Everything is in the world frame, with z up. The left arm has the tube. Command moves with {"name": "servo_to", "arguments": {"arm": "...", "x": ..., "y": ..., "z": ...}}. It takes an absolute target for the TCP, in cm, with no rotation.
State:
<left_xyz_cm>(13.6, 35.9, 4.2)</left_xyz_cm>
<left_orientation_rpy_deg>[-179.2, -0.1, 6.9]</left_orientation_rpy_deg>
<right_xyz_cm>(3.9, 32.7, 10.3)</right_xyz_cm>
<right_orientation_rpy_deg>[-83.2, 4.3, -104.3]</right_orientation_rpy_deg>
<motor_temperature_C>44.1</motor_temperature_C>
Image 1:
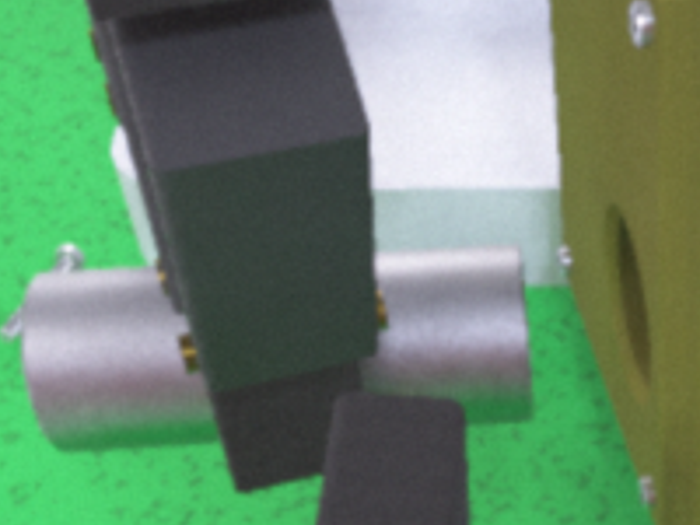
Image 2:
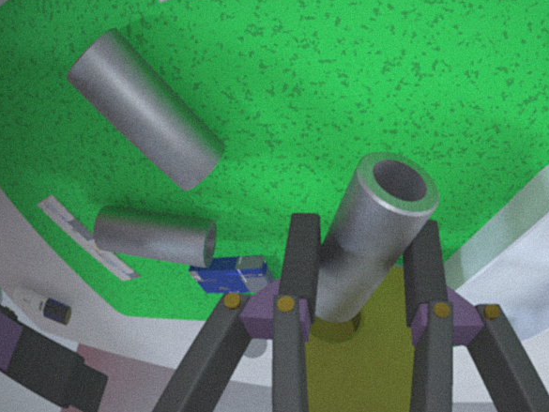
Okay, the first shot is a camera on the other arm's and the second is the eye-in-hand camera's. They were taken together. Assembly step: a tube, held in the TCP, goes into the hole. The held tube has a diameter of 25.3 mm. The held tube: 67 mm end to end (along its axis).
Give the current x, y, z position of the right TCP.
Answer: (3.9, 32.7, 10.3)

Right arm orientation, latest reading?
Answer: [-83.2, 4.3, -104.3]

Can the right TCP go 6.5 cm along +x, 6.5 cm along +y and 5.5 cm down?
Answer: {"name": "servo_to", "arguments": {"arm": "right", "x": 10.4, "y": 39.2, "z": 4.8}}
